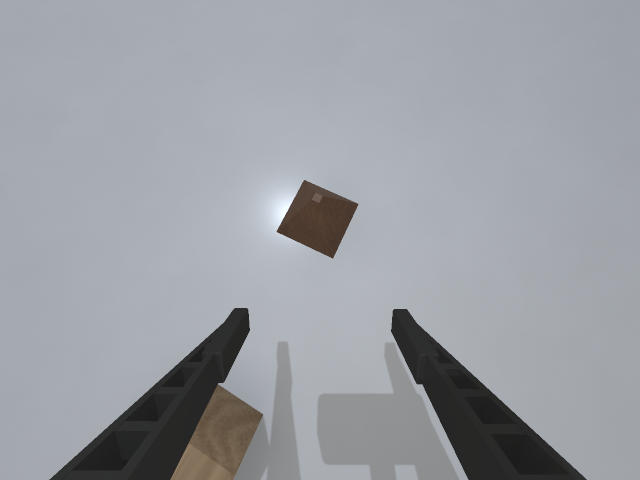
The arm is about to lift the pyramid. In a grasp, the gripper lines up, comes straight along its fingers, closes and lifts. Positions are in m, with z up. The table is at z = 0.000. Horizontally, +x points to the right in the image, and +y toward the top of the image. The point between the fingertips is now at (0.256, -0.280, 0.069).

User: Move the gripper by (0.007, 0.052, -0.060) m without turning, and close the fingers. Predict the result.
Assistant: It slips out as the fingers close.

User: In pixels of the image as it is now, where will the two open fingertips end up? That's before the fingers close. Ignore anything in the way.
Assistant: (284, 241) and (372, 241)
